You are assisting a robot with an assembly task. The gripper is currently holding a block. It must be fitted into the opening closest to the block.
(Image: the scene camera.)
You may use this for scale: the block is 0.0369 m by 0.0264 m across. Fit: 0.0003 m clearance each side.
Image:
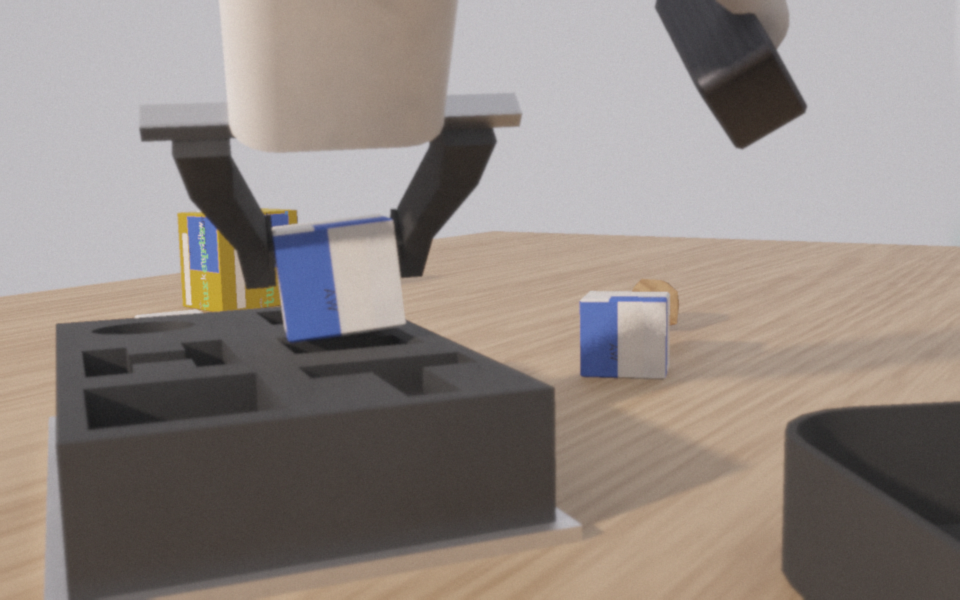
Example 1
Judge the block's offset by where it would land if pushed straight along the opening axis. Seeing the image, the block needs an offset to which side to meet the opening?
The right

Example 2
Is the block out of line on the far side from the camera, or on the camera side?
On the far side from the camera, 6.2 mm.

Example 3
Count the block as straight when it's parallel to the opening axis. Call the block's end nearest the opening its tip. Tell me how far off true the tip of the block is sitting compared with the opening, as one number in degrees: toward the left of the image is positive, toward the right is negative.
-5°
